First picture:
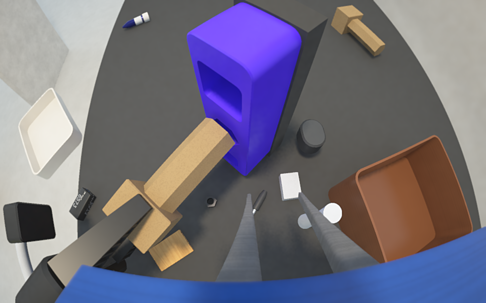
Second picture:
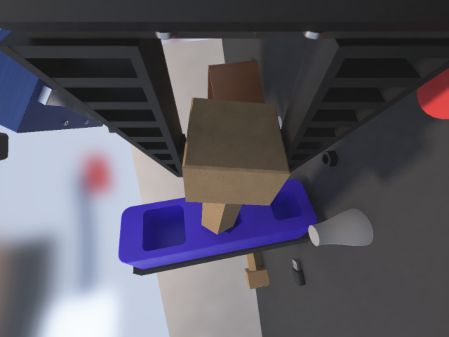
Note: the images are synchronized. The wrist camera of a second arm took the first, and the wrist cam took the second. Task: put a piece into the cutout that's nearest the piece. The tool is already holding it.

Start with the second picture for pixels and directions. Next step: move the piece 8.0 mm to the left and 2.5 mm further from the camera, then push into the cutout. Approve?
Not yet. That move goes the wrong way. Tilt the piece's rear end 6° to the left and 2° nearer to the camera, pivoting on its tip. Roll it 11° anticlockwise, as seen from its rear end. Shift the piece 8.0 mm to the right and 2.5 mm further from the camera. Then guide it straight in.
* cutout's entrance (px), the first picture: [225, 132]
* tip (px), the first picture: [220, 130]
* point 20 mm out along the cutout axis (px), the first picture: [208, 148]
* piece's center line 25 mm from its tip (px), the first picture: [199, 152]
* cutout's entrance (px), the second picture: [226, 215]
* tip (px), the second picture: [217, 216]
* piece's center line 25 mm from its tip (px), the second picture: [220, 205]
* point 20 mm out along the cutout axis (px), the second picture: [226, 207]
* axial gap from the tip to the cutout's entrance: 3.9 mm
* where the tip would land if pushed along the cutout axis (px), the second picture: [217, 218]
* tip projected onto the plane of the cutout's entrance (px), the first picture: [223, 127]

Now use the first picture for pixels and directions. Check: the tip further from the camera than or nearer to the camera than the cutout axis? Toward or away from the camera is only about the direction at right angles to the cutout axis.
nearer

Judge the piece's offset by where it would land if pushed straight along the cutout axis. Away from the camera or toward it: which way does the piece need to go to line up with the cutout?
away
